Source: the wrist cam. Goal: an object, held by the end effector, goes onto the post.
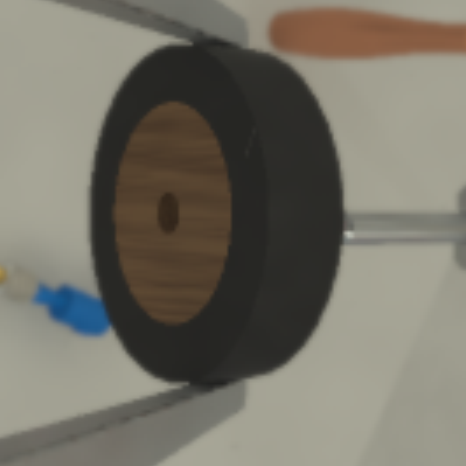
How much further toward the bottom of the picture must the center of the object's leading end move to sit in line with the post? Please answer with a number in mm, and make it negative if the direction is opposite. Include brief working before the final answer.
Leading end at [243, 213], post at [339, 228]
Gap along the axis ≈ 18.5 mm
Pushed straight on, it lands at [339, 214]
Its miss has a component of 14.2 px toward the top of the picture
Scale that way ≈ 6.32 px/mm
Offset = 14.2 / 6.32 = 2.2 mm
Answer: 2.2
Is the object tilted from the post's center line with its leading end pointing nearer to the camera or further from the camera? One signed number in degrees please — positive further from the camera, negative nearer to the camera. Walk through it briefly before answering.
If it were straight, the object would be seen about 55° from end-on
It's seen about 55° from end-on
Its rear end leans 55 - 55 = 0°
Answer: 0
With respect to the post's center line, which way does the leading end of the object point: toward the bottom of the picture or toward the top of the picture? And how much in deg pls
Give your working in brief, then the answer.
Leading end at [243, 213]
10 mm back along its center line: [186, 213]
If it were straight, that would be at [186, 213]
The difference has a component of 0.1 px toward the bottom of the picture
At about 6.91 px/mm, that's 0.1 / 6.91 = 0.0 mm
Its rear end leans asin(0.0 / 10) = 0° that way
Answer: 0 deg
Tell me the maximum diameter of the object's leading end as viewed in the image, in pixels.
327 px
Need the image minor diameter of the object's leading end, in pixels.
187 px
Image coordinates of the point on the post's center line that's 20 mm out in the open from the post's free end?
[234, 228]
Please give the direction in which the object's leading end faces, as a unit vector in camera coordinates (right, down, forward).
[0.82, 0.01, 0.57]
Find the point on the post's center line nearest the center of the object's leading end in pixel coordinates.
[243, 228]
